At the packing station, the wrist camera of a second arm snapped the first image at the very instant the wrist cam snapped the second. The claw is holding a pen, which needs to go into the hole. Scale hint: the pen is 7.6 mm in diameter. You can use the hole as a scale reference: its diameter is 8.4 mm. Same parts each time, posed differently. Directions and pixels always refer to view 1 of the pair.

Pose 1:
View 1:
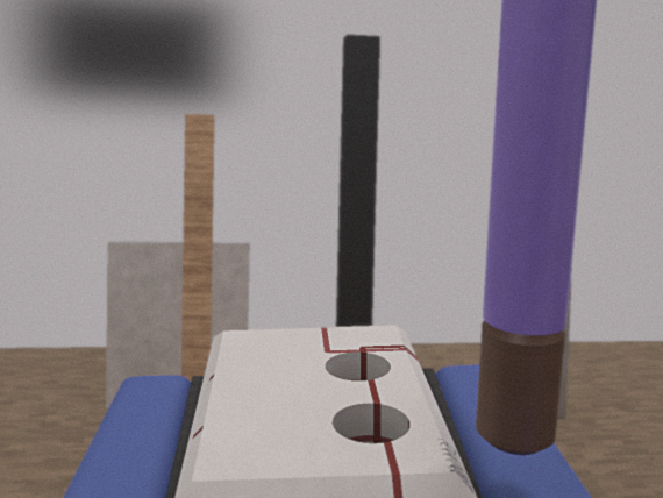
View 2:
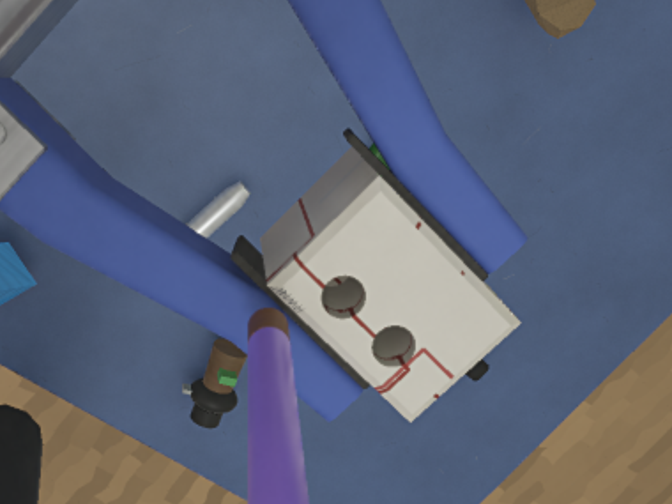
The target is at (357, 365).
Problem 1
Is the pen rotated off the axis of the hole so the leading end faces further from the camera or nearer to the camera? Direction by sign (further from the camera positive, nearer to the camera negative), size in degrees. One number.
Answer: 1
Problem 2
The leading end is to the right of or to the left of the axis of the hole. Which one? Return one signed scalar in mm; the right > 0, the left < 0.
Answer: 17.3

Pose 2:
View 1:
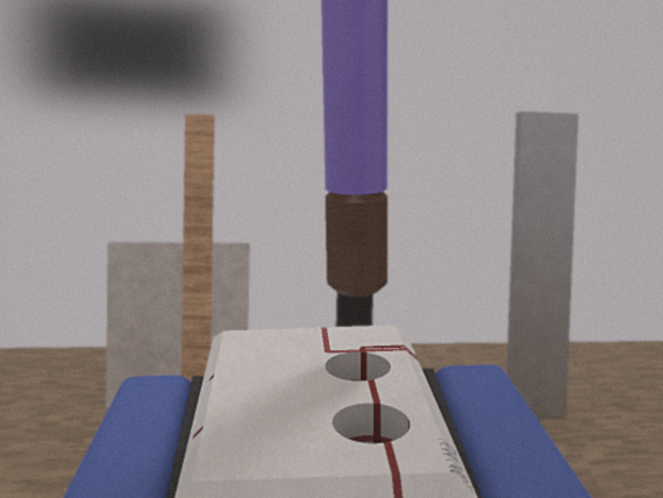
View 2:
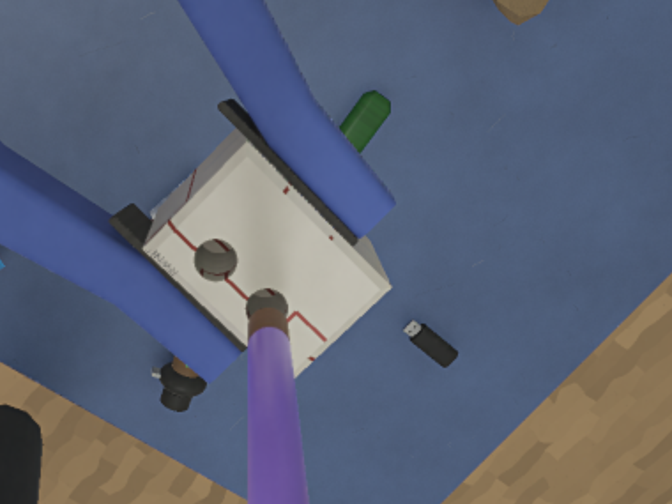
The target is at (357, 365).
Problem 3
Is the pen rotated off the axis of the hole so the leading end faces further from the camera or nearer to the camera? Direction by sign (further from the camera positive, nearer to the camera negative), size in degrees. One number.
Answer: 0
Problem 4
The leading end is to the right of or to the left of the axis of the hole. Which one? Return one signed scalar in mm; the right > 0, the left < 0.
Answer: 0.0

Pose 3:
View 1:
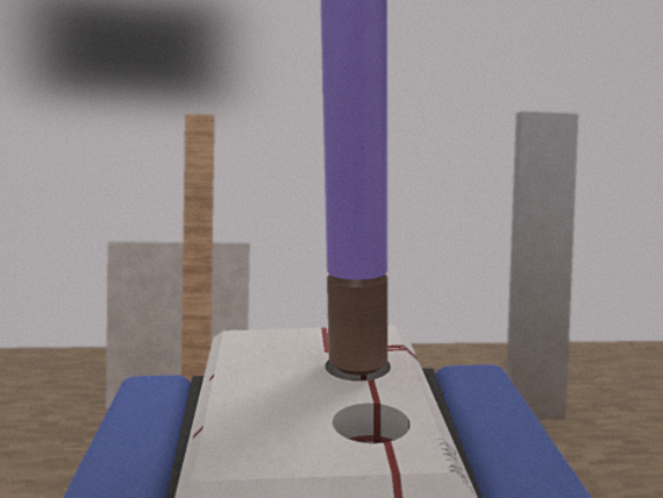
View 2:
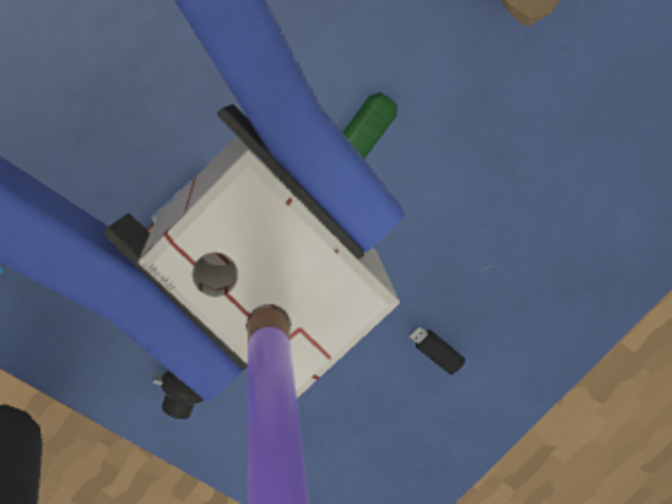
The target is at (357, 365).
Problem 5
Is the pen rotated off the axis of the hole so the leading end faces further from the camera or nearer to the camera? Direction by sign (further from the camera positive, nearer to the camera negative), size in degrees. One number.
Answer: 0
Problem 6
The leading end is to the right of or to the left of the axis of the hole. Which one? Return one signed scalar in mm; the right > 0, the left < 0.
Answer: 0.1

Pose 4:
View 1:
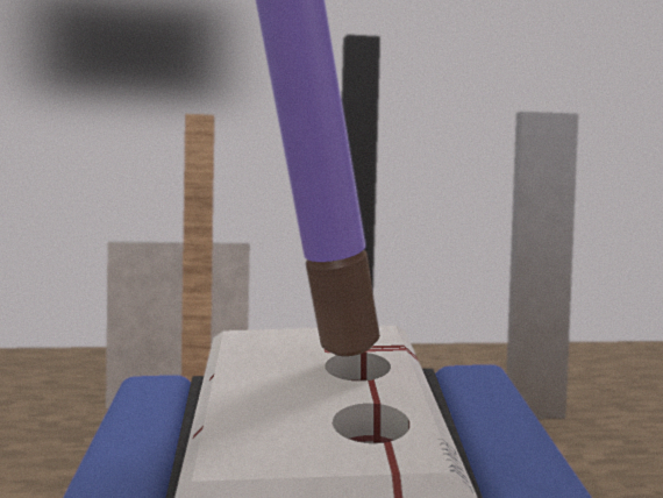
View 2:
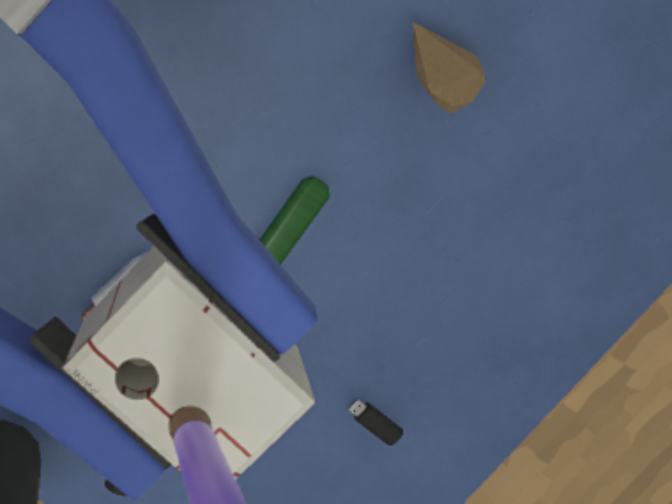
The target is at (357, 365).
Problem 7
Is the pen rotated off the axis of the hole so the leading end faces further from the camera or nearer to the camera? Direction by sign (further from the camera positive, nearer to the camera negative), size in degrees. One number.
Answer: 2
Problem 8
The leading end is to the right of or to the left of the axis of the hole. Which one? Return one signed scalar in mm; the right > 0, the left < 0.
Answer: -0.8

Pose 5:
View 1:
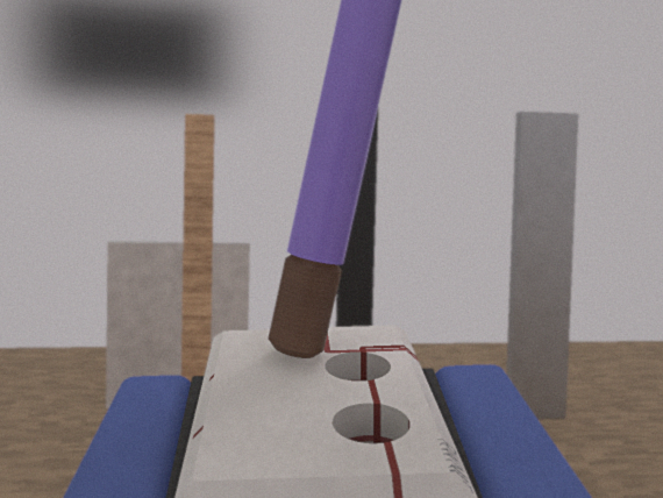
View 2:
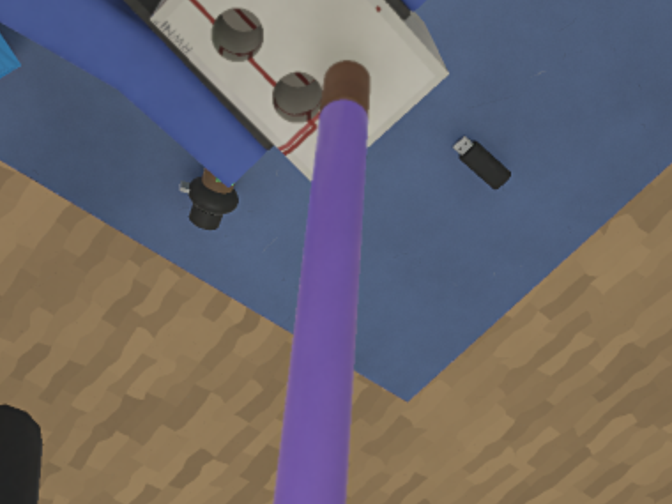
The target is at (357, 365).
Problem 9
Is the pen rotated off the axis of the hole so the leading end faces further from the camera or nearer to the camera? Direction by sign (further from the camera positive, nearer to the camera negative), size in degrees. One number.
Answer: -9
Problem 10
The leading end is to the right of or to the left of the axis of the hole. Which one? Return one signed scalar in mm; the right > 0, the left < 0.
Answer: -8.2

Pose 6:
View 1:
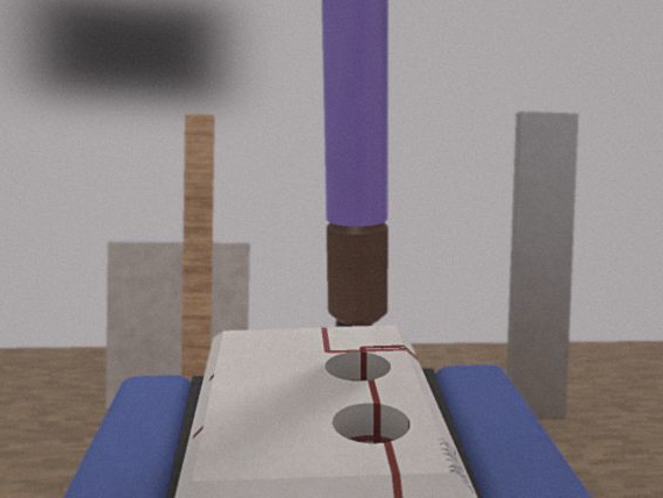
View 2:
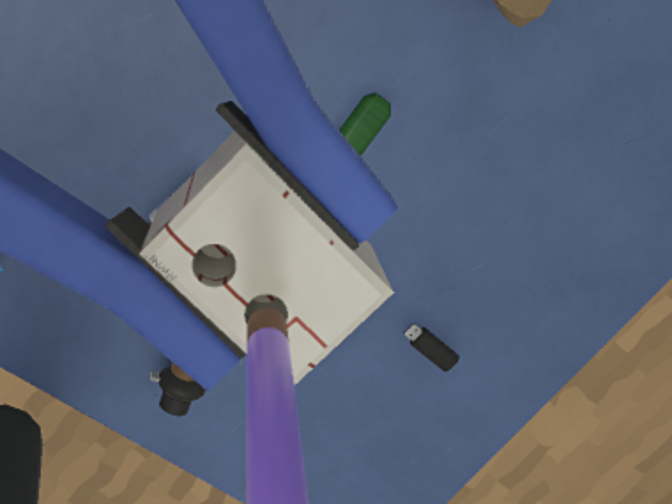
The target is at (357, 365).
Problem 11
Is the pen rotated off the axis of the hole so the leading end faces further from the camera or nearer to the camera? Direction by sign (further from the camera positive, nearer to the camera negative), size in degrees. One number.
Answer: 0
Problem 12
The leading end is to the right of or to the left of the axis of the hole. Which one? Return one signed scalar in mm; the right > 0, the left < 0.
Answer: 0.1
